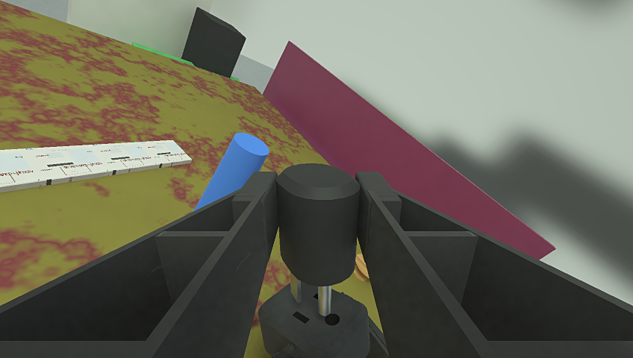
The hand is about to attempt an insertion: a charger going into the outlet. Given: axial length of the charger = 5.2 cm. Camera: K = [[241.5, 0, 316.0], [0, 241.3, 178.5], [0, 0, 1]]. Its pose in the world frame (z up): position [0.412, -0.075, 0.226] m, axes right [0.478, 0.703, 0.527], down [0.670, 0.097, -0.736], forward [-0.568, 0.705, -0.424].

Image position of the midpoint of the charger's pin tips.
[316, 300]
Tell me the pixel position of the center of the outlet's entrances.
[320, 312]
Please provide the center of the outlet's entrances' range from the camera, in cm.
11.2 cm
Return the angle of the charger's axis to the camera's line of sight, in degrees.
43.9°
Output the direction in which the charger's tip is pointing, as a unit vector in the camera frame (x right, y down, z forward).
[0.00, 0.94, 0.33]
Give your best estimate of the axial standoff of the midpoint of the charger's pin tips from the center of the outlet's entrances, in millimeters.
8 mm
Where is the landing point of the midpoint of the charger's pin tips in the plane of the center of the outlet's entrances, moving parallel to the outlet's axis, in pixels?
[318, 318]
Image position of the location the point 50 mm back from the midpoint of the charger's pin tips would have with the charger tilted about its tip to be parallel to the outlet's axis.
[301, 174]
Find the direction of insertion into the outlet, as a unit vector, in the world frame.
[0.57, 0.33, -0.76]
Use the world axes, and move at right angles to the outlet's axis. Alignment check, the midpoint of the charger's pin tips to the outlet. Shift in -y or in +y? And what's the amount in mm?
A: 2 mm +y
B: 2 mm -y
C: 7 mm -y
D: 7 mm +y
A
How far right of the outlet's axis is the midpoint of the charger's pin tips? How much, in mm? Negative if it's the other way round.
-1
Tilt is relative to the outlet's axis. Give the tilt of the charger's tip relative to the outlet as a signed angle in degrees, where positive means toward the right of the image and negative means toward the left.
-5.3°
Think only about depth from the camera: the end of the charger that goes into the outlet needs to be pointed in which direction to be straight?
Toward the camera
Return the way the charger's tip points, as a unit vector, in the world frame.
[0.44, 0.33, -0.84]
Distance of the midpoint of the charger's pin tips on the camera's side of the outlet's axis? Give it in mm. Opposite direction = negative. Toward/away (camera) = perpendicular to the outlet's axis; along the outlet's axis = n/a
+3
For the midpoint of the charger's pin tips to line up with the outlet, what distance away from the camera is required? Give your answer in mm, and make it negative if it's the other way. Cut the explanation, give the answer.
+3
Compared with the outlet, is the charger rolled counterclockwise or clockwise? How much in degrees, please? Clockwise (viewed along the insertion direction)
Clockwise, 19.5°
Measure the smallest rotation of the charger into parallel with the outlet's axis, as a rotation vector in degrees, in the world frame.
[2, -8, -2]
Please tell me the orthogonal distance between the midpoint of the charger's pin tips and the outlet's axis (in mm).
3 mm
